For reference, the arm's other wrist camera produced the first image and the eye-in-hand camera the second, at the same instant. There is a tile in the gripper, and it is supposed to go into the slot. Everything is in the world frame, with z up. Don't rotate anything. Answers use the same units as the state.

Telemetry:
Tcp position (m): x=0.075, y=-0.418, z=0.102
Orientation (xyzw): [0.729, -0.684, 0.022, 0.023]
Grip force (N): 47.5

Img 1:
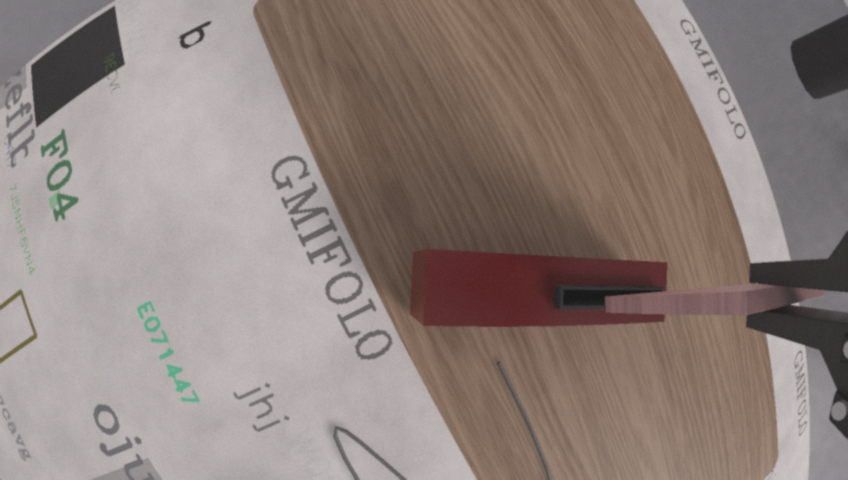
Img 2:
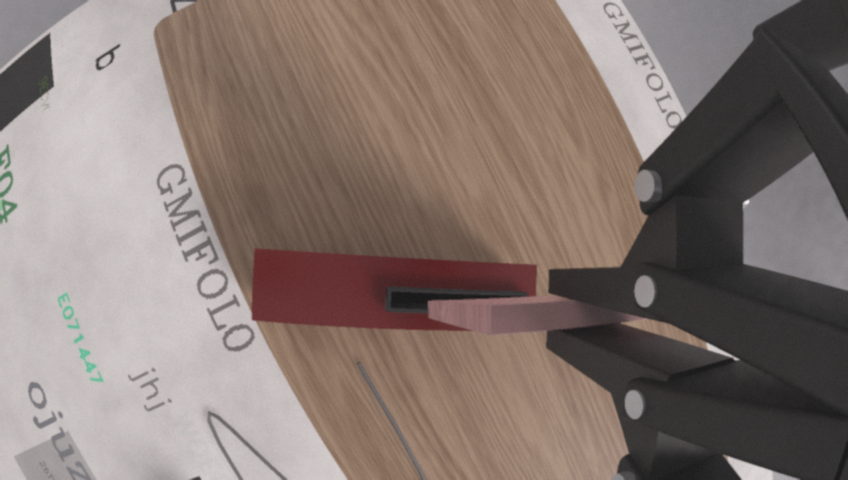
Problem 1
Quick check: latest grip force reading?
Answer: 47.5 N
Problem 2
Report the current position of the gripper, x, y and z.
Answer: x=0.075, y=-0.418, z=0.102
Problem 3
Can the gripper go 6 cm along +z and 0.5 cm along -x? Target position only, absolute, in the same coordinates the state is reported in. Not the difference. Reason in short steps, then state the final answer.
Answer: Now at x=0.075, y=-0.418, z=0.102
Move by x=-0.005, y=0.000, z=0.060
x: 0.075 - 0.005 = 0.070
y: -0.418 + 0.000 = -0.418
z: 0.102 + 0.060 = 0.162
Answer: x=0.070, y=-0.418, z=0.162
